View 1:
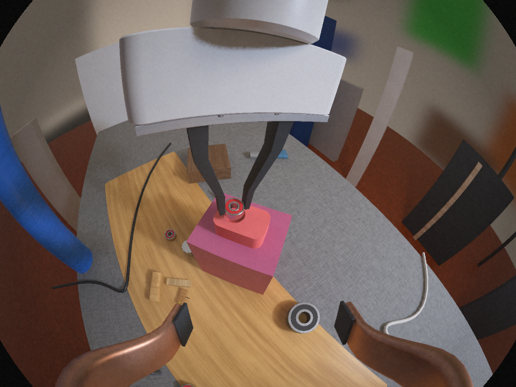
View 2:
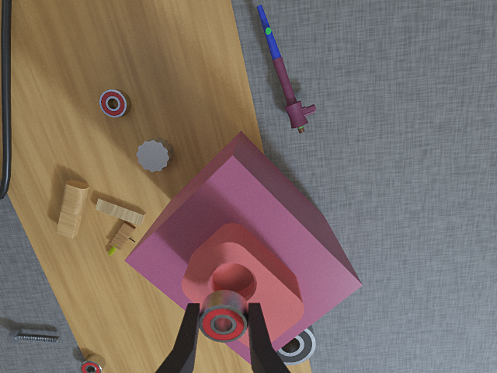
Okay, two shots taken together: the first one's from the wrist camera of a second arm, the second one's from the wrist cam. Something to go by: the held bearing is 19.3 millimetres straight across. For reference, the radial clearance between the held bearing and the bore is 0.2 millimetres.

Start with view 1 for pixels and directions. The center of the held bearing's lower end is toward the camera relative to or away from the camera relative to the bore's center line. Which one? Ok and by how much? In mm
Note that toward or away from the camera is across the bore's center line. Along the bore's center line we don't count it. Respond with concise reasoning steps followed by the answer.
View 1: leading end at [233, 211], bore at [234, 213]
View 2: leading end at [225, 308], bore at [232, 284]
Let g be the gap along the axis, d the offset away from view 1's camera, and s the offset to the right in view 1
s ≈ -0.7 mm
In view 1 it looks 2.7 mm out along the axis: 0.59 g + 0.81 d = 2.7
In view 2 it looks 9.9 mm out along the axis: 0.56 g - 0.81 d + 0.19 s = 9.9
Solving: g = 11.1 mm, d = -4.7 mm
=> 4.7 mm toward
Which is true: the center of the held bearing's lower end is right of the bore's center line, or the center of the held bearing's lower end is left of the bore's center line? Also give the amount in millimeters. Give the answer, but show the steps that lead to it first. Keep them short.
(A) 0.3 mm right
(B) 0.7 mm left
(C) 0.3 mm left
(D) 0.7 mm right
Leading end at [233, 211], bore at [234, 213]
Gap along the axis ≈ 11.1 mm
Pushed straight in, it lands at [234, 217]
Its miss has a component of 0.7 px left
Scale that way ≈ 1.0 px/mm
Offset = 0.7 / 1.0 = 0.7 mm
=> B
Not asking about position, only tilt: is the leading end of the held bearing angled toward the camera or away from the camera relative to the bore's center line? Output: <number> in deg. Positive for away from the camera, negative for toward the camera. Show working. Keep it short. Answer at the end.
Leading end at [233, 211]
10 mm back along its center line: [234, 205]
If it were straight, that would be at [233, 204]
The difference has a component of 0.8 px toward the camera
At about 0.87 px/mm, that's 0.8 / 0.87 = 0.9 mm
Its rear end leans asin(0.9 / 10) = 5° that way, so its leading end points away from the camera
=> 5
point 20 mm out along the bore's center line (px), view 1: [234, 201]
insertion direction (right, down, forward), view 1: [-0.08, 0.67, 0.73]
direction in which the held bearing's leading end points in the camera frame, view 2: [0.00, -0.38, 0.92]
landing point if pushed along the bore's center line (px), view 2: [227, 292]
